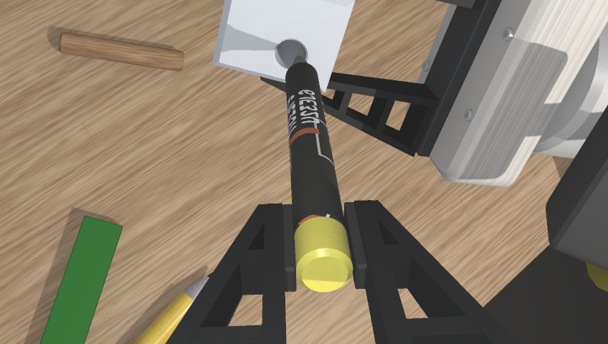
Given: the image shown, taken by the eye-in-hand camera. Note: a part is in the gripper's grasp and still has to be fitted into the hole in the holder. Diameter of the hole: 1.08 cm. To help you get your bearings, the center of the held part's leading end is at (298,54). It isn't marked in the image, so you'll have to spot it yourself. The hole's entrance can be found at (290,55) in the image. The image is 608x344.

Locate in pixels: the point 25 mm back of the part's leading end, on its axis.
(302,82)
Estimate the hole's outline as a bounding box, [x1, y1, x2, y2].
[274, 40, 306, 69]
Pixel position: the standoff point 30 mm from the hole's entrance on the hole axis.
(288,93)
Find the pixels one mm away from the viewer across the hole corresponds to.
2.8
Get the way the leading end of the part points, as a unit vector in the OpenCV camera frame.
[-0.05, -0.51, 0.86]
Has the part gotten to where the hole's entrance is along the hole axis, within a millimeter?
No
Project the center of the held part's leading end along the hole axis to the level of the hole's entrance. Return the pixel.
(299,50)
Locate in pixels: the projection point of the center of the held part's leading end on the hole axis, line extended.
(290,59)
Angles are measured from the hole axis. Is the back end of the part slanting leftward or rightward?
It slants rightward.
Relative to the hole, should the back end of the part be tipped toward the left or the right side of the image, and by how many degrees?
Toward the left side, 3 degrees
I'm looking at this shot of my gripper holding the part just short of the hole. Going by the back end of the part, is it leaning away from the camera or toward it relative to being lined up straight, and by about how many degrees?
Toward the camera, 3°
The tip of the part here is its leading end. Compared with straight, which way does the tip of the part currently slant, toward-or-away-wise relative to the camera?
Away from the camera
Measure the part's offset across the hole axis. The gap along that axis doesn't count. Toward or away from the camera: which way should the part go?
Away from the camera
